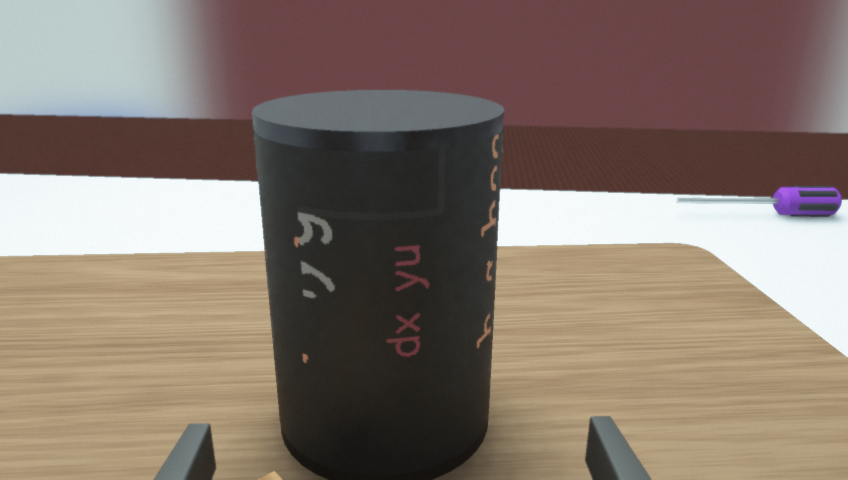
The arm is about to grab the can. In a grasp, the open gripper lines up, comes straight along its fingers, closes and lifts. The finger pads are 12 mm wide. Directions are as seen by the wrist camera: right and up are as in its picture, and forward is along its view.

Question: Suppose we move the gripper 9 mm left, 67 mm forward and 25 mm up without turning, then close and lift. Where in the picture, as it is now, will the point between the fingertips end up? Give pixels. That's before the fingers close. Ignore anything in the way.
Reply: (380, 295)

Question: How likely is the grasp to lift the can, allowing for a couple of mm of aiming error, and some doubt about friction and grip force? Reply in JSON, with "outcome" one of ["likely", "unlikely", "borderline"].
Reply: {"outcome": "borderline"}
